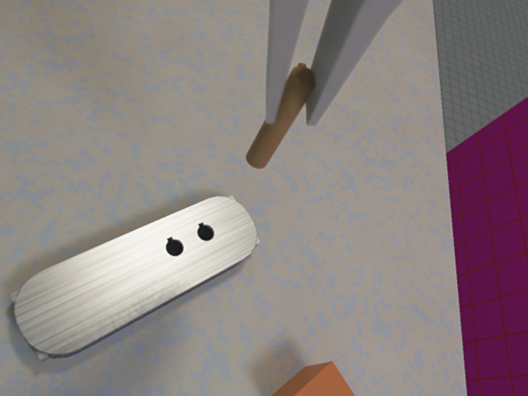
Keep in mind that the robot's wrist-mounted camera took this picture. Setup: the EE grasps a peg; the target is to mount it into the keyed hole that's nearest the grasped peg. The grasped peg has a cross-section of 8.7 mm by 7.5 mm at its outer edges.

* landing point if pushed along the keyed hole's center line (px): (200, 235)

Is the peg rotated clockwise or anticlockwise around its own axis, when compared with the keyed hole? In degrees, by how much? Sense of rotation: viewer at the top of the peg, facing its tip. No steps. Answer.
32 degrees clockwise

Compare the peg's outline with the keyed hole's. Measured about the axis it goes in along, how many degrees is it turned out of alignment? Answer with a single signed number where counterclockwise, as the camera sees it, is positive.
-32 degrees

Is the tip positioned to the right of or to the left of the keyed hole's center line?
left

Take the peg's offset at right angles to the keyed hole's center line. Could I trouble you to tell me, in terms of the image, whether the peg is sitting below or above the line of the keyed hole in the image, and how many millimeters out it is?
Below, 1.8 mm
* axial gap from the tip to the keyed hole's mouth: 73.2 mm
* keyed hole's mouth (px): (205, 232)

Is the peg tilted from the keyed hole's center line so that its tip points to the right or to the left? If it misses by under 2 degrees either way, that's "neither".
neither
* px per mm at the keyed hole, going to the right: 2.1
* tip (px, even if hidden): (256, 160)
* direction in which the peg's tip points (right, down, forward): [-0.34, 0.52, 0.79]
